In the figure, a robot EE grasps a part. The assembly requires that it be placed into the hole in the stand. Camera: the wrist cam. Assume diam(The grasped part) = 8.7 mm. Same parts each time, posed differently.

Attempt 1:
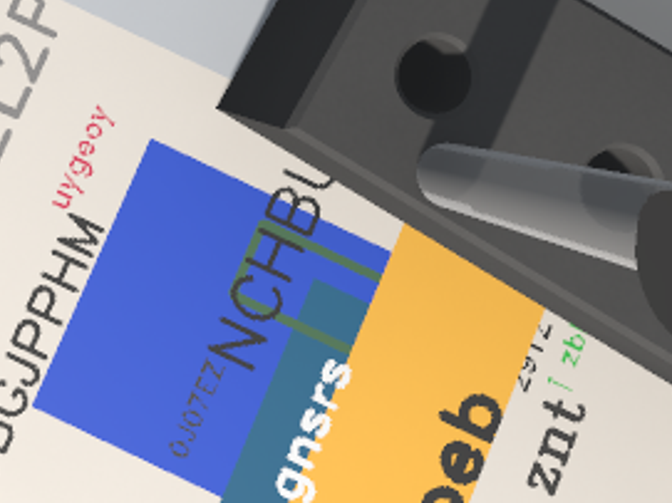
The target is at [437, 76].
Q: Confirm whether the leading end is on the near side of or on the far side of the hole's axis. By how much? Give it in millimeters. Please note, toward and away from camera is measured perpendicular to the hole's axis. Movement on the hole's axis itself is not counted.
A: far side, 3 mm
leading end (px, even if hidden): [445, 174]
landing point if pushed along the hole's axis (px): [444, 174]
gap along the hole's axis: 0 mm

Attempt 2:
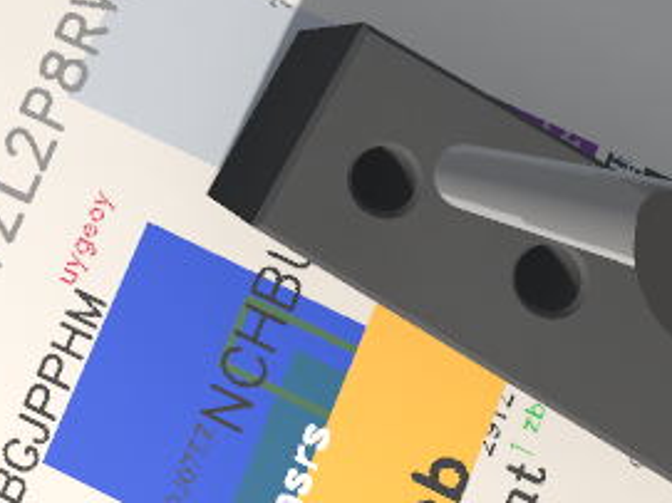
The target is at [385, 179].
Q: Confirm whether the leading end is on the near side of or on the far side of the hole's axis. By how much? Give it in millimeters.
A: far side, 2 mm
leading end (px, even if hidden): [463, 175]
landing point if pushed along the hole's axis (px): [400, 160]
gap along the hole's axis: 26 mm

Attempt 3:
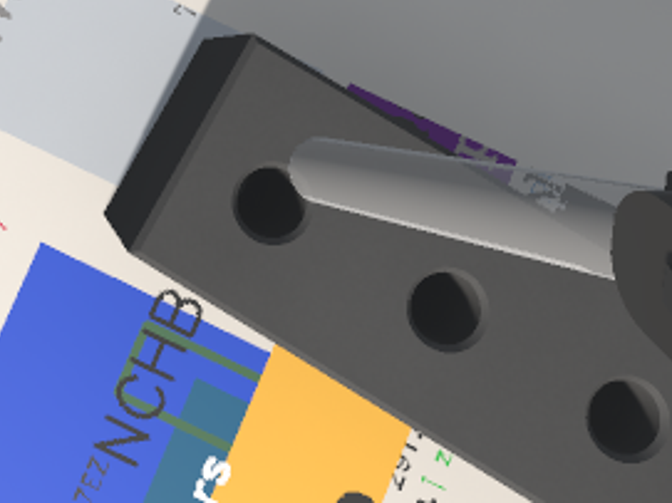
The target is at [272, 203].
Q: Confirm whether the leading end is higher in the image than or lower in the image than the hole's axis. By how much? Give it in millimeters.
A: higher, 6 mm
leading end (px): [315, 168]
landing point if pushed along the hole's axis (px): [286, 159]
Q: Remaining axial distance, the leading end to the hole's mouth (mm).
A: Hard to tell when looking along the axis: about 0 to 18 mm. A look from the side would settle it.

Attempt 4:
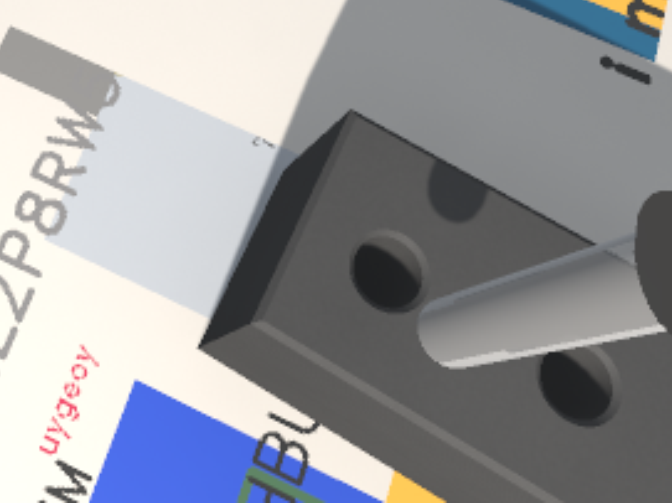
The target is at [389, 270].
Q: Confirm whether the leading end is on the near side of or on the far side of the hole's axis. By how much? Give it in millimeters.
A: near side, 3 mm
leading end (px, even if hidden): [447, 333]
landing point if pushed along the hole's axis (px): [401, 345]
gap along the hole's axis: 18 mm

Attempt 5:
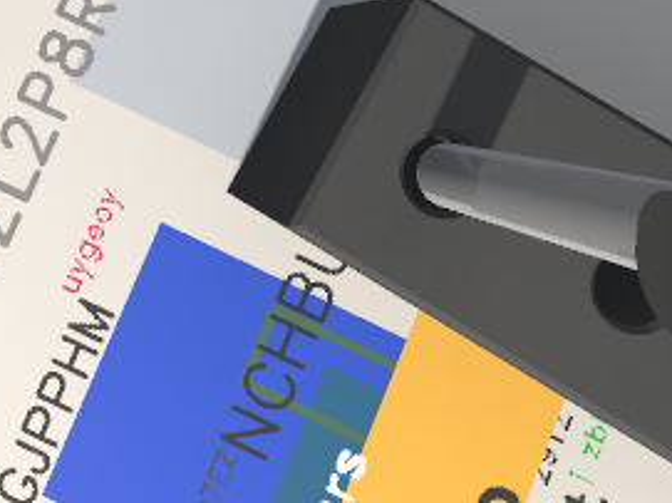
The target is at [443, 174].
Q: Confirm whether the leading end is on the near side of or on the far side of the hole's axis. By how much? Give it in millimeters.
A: 0 mm
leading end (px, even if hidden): [445, 174]
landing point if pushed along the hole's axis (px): [443, 174]
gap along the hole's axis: 1 mm

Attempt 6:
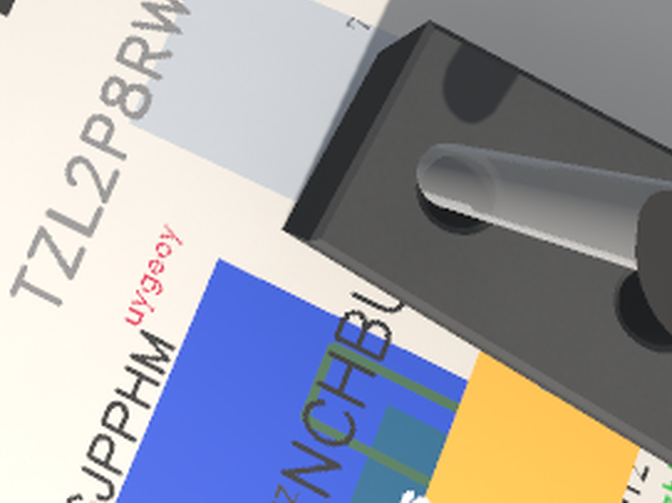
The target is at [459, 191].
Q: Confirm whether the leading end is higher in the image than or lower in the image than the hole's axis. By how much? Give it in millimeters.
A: higher, 2 mm
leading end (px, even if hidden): [445, 174]
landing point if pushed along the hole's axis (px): [429, 175]
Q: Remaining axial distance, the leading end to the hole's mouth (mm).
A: Hard to tell when looking along the axis: about 0 to 13 mm. A look from the side would settle it.

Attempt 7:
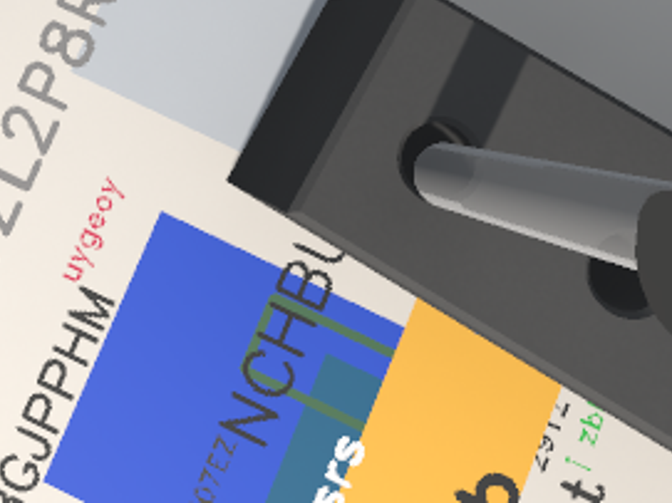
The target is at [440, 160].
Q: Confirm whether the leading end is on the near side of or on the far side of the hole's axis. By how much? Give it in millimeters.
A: 0 mm
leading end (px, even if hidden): [442, 174]
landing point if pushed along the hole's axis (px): [436, 172]
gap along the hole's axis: 2 mm

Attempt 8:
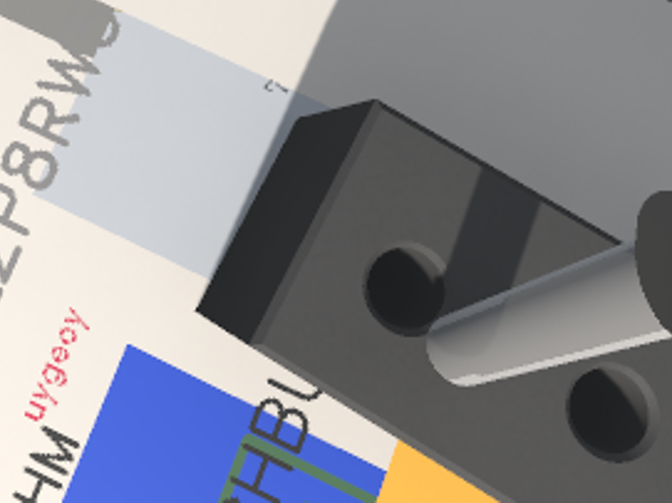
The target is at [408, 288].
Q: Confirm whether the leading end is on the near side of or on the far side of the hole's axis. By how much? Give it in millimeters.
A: far side, 7 mm
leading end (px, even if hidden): [457, 350]
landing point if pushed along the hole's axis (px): [452, 349]
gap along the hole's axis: 1 mm
